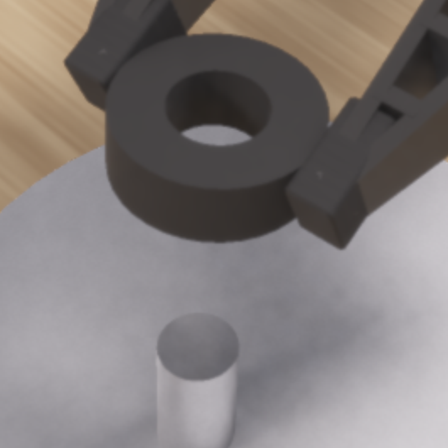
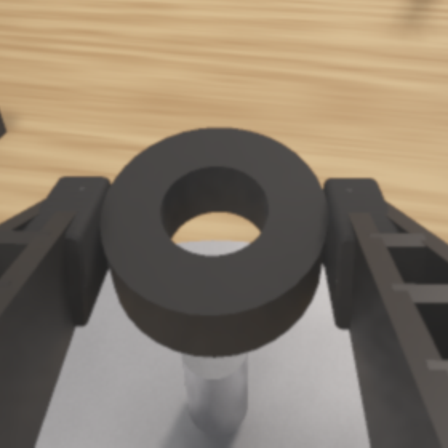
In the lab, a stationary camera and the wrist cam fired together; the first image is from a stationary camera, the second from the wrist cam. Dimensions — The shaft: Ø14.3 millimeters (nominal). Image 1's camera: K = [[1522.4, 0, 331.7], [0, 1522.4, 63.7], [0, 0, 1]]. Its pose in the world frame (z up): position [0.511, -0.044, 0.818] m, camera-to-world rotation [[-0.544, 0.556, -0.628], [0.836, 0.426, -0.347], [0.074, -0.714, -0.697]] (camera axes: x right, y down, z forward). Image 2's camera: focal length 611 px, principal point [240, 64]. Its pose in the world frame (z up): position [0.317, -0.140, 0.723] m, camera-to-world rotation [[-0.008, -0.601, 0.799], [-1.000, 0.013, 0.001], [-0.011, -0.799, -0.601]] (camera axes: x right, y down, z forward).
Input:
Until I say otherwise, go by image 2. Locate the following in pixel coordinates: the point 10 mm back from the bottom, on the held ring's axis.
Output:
[215, 216]
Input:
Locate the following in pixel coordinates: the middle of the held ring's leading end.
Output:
[217, 253]
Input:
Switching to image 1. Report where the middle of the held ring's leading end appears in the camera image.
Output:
[214, 162]
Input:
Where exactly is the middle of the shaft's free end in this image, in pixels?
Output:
[198, 346]
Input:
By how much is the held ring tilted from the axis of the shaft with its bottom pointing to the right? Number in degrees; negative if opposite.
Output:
-2
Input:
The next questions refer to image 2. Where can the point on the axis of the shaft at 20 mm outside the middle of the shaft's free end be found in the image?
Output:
[210, 291]
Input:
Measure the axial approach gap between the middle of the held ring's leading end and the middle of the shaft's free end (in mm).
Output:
41
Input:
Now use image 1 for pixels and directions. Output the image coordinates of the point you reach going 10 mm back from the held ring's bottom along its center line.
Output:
[217, 117]
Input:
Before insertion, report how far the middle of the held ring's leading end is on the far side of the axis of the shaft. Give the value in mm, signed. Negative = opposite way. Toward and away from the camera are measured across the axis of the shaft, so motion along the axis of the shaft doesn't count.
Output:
7
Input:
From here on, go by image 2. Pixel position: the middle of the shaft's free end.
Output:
[214, 345]
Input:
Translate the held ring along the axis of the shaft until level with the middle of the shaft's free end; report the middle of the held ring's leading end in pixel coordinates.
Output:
[224, 375]
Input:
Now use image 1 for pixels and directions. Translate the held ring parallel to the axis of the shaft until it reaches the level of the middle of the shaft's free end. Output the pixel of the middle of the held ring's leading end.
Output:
[209, 315]
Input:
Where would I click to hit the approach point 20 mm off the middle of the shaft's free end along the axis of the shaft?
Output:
[199, 275]
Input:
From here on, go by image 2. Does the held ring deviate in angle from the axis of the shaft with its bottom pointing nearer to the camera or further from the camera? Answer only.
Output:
Further
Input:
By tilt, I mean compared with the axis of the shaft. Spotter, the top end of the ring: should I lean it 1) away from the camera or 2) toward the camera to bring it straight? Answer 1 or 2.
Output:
1
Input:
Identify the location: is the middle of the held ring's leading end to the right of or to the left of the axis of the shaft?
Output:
Right
